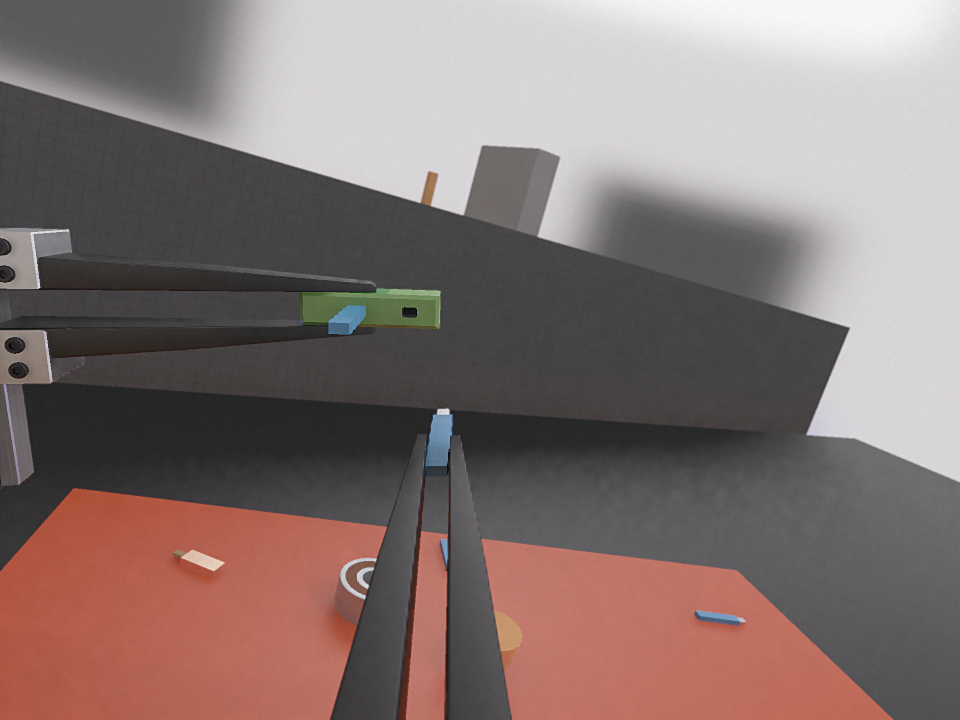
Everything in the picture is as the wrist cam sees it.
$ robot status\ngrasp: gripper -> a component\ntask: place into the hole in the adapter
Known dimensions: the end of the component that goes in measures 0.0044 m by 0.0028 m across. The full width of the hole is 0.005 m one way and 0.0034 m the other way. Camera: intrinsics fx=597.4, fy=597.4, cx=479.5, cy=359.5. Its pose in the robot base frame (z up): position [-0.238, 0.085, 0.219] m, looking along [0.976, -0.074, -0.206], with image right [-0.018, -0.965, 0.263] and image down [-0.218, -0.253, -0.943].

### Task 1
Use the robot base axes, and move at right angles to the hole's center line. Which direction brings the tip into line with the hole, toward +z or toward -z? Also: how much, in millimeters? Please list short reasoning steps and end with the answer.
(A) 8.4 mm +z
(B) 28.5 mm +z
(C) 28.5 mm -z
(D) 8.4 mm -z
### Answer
Move to the right ≈ -11.7 mm, along [0.02, -0.96, 0.26]
Move toward the bottom of the picture ≈ -32.9 mm, along [0.02, -0.26, -0.96]
z: -11.7 × 0.26 + -32.9 × -0.96 = 28.5 mm
Answer: B
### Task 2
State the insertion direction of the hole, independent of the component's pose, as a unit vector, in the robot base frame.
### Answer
[1.00, 0.03, 0.01]
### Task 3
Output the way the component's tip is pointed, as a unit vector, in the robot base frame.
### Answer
[0.99, 0.02, 0.14]
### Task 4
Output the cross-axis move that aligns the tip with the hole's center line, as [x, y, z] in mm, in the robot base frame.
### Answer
[-1.0, 19.9, 28.6]
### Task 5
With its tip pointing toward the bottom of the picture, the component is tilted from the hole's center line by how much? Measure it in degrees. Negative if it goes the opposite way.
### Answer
-7
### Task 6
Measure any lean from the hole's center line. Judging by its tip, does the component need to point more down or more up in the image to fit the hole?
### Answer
down
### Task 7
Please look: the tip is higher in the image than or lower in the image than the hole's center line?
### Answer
lower
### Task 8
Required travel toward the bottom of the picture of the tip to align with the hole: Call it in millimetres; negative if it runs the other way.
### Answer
-32.9
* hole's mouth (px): (409, 312)
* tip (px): (443, 411)
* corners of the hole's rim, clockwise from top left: (402, 307), (416, 308), (416, 317), (402, 317)
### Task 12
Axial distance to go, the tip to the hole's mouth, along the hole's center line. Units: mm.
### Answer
Hard to tell from nearly end-on: about 6 to 28 mm. A look from the side would help.
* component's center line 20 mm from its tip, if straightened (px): (442, 432)
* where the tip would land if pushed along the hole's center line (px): (444, 401)
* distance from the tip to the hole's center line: 34.9 mm
